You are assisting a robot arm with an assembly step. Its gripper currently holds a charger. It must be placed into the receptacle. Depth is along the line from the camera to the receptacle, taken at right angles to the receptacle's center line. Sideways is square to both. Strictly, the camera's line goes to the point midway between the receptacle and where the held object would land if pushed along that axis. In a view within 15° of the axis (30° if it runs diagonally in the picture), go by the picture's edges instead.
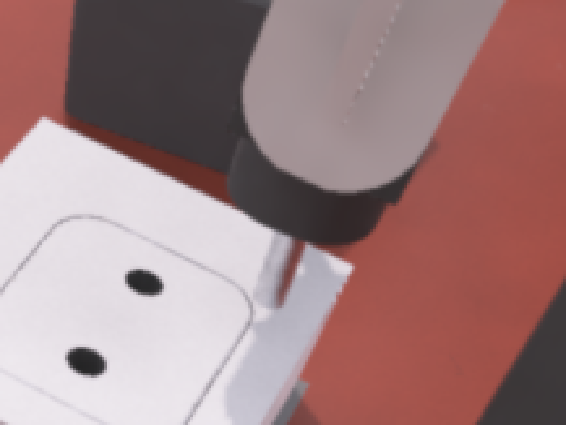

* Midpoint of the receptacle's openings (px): (116, 321)
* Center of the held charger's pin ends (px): (290, 261)
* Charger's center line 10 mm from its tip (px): (311, 203)
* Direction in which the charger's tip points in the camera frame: [-0.10, 0.71, 0.70]
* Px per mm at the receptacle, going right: 7.8
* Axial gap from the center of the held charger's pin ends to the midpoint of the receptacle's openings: 3.3 mm
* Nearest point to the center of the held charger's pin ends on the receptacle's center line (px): (123, 302)
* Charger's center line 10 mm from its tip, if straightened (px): (316, 204)
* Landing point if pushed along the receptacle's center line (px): (282, 278)
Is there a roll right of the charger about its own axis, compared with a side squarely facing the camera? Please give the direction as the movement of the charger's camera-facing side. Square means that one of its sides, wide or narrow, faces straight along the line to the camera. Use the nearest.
No
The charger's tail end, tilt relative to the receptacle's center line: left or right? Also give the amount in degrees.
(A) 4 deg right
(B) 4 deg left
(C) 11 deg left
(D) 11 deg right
B
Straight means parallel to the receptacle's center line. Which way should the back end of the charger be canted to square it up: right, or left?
It should be canted right.
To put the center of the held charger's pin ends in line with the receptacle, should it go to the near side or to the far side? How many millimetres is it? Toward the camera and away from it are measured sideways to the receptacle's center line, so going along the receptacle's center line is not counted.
Near side, 21.1 mm
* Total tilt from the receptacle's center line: 4 deg
